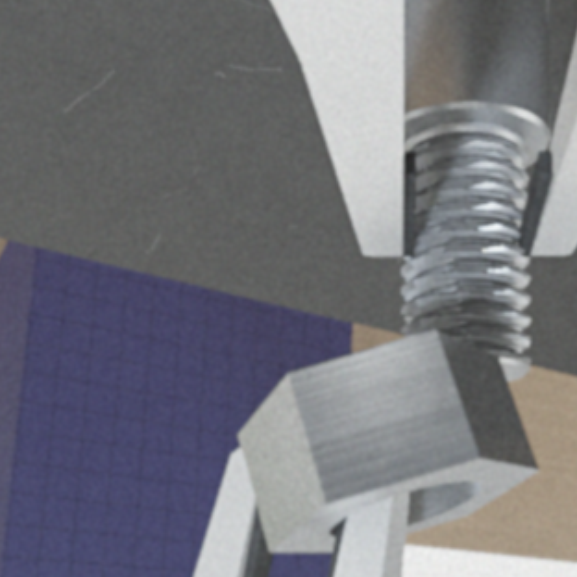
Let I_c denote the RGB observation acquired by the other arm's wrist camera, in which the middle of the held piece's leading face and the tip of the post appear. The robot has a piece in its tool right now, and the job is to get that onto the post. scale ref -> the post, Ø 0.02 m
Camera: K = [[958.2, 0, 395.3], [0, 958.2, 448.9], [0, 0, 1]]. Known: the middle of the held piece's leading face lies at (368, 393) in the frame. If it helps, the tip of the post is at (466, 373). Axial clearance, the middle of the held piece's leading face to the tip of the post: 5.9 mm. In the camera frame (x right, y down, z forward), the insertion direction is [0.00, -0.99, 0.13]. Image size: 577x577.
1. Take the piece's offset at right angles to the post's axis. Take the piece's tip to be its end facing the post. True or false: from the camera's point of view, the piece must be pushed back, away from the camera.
True
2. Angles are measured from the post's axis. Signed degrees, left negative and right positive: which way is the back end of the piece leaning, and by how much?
+17°
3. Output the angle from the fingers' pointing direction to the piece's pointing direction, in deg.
30°
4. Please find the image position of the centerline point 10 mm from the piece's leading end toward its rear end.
(390, 461)
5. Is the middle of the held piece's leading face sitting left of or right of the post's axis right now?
Left
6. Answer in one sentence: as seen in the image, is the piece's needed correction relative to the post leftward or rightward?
Its needed correction is rightward.
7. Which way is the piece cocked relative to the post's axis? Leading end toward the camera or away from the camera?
Away
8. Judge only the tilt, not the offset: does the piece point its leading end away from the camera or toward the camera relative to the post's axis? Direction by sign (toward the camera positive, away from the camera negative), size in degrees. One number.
-8
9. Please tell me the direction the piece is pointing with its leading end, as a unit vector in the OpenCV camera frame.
[-0.29, -0.92, 0.27]
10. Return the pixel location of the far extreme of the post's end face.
(463, 385)
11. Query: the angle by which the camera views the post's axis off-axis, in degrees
78°
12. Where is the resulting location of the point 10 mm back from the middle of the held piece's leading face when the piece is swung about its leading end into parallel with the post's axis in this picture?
(368, 467)
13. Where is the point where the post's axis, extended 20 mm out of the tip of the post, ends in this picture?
(467, 505)
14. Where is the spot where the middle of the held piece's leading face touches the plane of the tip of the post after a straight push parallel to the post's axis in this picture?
(369, 351)
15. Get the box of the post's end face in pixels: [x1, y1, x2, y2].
[407, 360, 526, 385]
